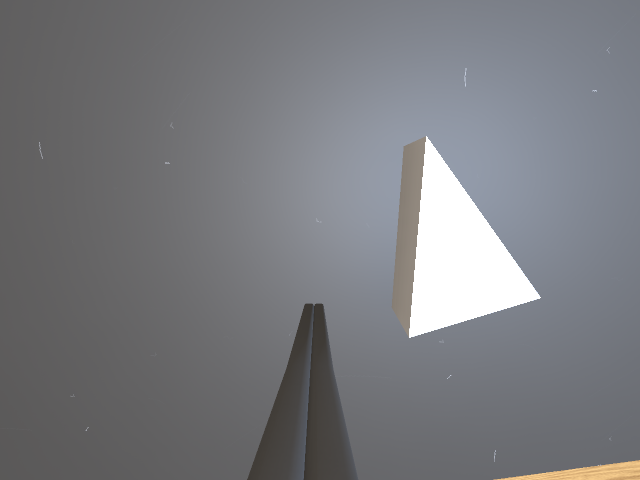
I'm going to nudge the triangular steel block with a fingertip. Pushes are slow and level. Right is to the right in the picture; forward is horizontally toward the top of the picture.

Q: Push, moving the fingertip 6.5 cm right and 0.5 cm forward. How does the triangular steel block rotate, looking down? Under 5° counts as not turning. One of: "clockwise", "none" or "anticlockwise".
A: anticlockwise

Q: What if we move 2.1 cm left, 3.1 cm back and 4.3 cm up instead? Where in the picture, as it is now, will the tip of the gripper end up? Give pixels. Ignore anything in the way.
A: (253, 438)

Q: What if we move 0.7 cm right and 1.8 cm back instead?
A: (329, 344)

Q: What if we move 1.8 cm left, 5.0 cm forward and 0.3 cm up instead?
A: (272, 204)

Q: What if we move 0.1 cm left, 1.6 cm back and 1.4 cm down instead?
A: (312, 327)
